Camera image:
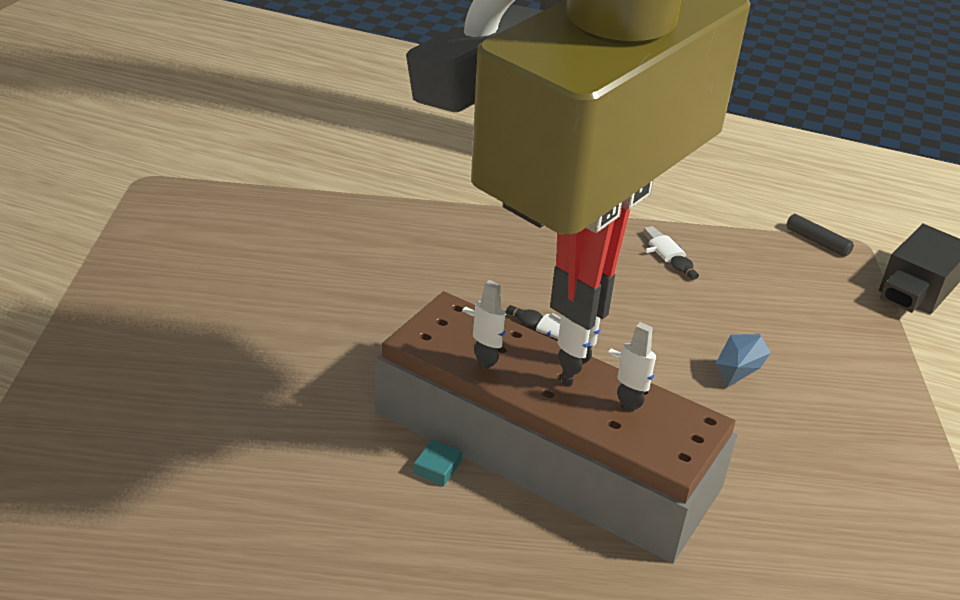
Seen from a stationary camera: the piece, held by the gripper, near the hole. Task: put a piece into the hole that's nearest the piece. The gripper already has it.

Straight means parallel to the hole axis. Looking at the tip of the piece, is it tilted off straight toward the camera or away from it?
Away

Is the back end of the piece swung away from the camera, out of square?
No

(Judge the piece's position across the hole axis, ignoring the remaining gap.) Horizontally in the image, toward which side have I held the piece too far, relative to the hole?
The right.

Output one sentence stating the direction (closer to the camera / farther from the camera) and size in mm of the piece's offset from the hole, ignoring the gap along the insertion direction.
The piece is 4 mm closer to the camera.
